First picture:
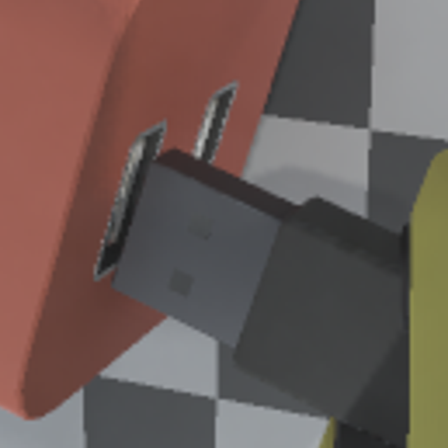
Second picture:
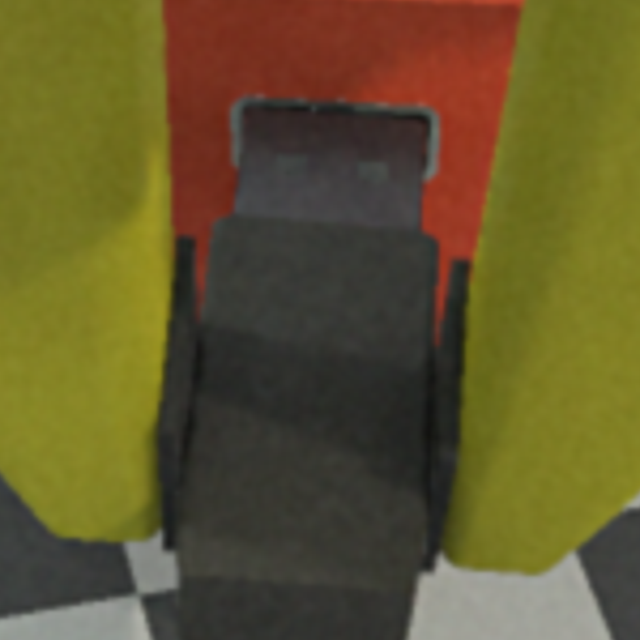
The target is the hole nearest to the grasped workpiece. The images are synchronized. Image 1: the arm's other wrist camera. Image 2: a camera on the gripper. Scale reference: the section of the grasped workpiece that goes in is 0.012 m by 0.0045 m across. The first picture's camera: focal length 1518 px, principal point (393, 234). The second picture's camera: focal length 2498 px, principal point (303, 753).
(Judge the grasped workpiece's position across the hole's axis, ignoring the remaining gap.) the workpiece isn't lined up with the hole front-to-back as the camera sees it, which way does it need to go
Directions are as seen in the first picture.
back, away from the camera
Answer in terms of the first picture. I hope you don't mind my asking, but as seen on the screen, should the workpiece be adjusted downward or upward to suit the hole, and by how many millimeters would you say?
Upward, 1 mm
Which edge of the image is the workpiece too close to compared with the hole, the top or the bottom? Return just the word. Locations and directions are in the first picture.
bottom
